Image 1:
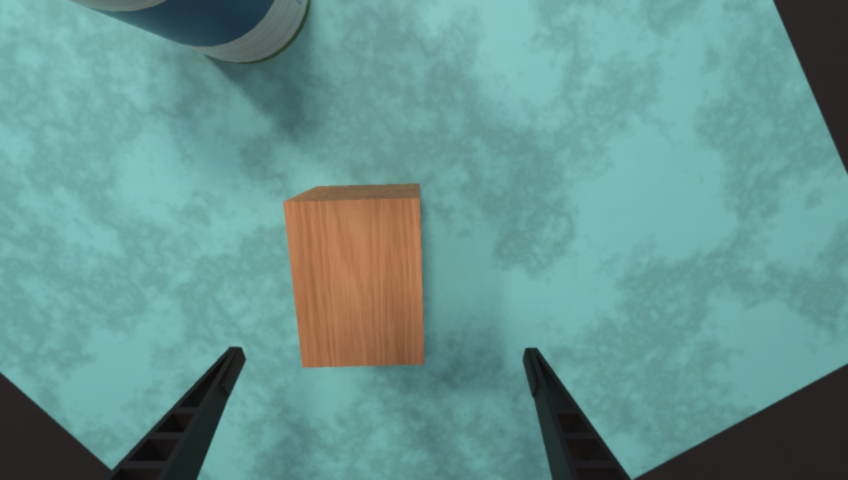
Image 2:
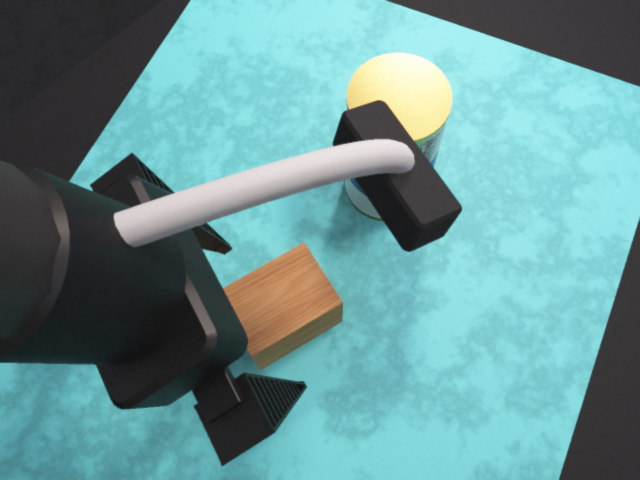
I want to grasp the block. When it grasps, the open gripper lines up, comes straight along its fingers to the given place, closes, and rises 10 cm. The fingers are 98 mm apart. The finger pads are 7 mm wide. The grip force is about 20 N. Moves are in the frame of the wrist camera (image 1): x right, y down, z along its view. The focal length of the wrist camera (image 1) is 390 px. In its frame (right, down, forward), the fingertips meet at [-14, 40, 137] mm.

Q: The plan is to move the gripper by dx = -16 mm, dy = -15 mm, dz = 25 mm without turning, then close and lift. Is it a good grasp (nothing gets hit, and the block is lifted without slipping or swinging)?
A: Yes.

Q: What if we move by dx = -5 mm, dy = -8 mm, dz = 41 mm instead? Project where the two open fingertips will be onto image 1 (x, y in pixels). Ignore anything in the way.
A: [275, 309] and [490, 310]

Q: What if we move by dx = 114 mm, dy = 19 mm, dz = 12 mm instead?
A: [558, 392] and [812, 393]

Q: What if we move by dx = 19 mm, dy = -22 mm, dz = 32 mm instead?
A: [321, 279] and [547, 280]

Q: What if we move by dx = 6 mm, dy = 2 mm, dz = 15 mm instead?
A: [277, 346] and [529, 347]

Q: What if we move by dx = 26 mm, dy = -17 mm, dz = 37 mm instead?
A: [340, 291] and [560, 292]

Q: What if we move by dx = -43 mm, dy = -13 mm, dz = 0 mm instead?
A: [122, 316] and [402, 317]

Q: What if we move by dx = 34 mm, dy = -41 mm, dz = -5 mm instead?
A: [339, 235] and [628, 237]

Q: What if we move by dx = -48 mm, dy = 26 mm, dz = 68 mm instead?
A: [213, 364] and [400, 365]
